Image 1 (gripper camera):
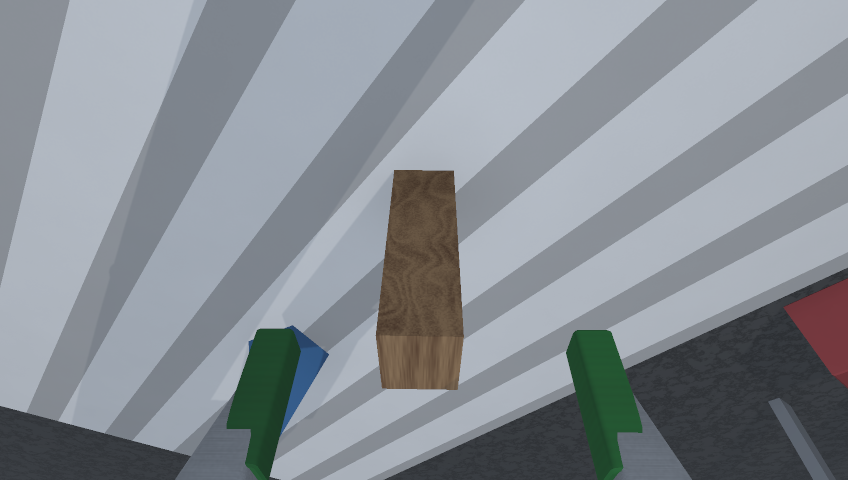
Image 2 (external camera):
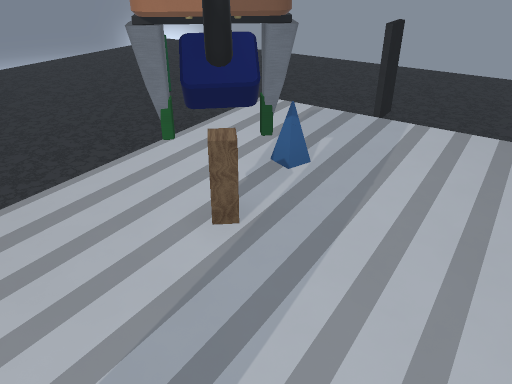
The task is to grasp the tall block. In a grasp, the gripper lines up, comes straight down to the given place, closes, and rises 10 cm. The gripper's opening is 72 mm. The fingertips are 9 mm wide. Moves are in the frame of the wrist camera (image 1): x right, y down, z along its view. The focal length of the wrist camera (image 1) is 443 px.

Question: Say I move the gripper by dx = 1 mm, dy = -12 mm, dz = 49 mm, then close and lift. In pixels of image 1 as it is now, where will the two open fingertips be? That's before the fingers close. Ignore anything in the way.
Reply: (338, 278) and (529, 279)

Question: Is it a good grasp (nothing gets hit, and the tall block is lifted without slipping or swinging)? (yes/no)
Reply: yes
